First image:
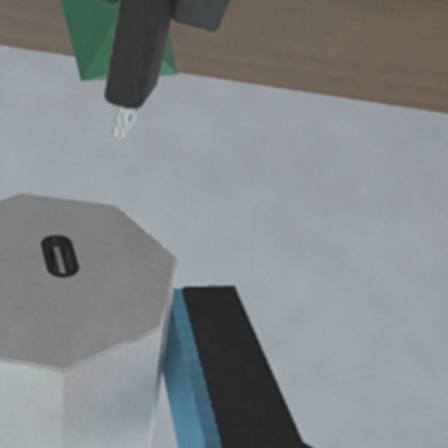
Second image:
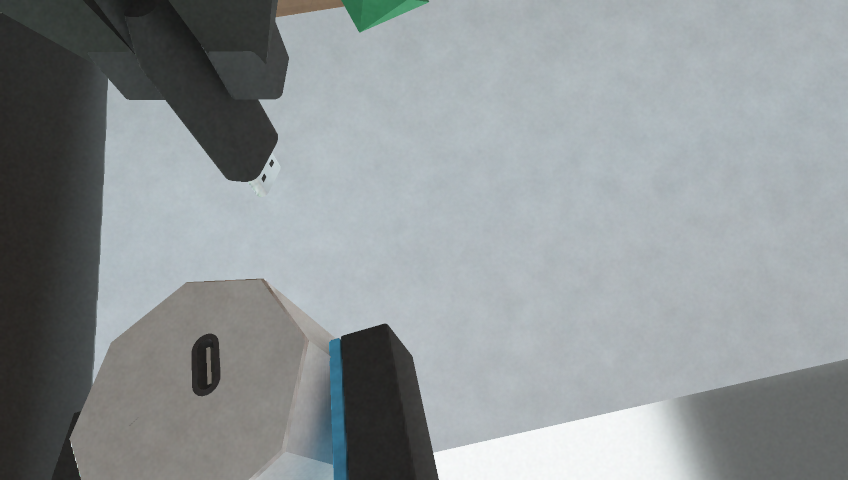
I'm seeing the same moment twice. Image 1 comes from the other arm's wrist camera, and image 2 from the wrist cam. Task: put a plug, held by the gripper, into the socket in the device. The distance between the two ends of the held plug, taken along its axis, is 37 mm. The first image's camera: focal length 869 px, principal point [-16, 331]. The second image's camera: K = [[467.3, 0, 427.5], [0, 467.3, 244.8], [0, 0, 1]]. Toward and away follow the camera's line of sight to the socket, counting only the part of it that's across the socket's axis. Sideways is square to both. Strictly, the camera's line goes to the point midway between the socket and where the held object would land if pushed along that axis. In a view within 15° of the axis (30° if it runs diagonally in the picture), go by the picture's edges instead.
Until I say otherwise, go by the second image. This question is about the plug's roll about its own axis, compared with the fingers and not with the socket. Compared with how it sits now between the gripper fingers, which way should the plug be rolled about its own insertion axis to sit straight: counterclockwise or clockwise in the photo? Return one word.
counterclockwise
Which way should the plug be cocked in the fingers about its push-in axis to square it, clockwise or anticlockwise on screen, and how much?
anticlockwise, 12°
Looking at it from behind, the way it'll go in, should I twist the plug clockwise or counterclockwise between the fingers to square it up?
counterclockwise
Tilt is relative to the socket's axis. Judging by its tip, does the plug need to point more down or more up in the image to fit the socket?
up
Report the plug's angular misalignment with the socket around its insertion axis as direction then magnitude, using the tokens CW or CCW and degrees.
CW 31
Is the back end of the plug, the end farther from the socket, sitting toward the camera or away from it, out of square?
Toward the camera
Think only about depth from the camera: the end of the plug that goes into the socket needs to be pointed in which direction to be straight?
Toward the camera
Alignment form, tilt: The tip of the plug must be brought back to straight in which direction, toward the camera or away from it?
The tip must be brought back 4° toward the camera.
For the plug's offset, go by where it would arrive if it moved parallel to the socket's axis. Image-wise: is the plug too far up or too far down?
Too far up
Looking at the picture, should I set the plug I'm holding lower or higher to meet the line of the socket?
lower
